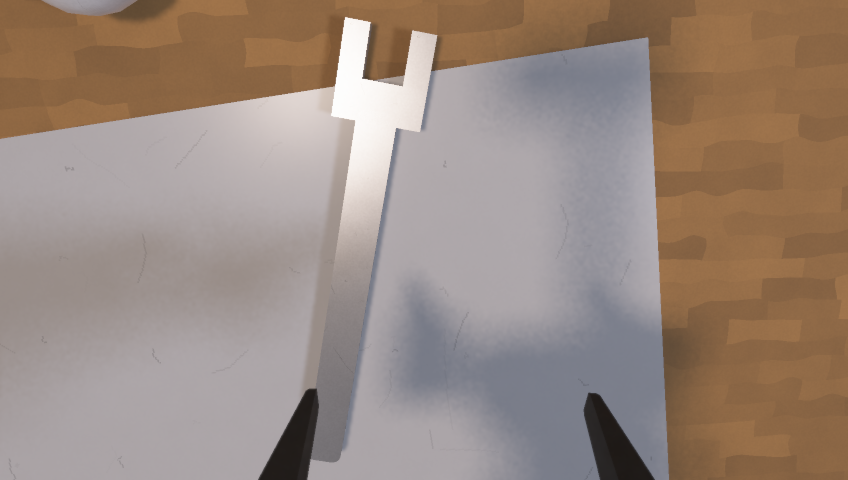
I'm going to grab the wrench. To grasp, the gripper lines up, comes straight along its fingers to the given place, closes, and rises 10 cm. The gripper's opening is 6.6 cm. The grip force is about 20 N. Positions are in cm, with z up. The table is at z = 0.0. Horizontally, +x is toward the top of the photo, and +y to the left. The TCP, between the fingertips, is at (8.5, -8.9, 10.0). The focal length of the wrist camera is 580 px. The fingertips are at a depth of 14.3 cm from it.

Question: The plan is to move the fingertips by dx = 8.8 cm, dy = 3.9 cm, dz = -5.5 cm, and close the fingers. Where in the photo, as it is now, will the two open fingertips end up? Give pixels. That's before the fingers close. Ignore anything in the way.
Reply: (202, 35) and (424, 40)

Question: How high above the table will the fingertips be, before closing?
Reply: 4.5 cm

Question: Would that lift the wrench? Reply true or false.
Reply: false

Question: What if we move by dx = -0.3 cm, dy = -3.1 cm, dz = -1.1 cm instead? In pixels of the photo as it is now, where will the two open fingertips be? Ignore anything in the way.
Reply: (443, 384) and (689, 388)

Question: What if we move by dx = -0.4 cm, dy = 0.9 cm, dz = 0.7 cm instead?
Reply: (275, 427) and (554, 430)

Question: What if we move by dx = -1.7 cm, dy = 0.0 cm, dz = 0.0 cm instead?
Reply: (321, 456) and (581, 460)
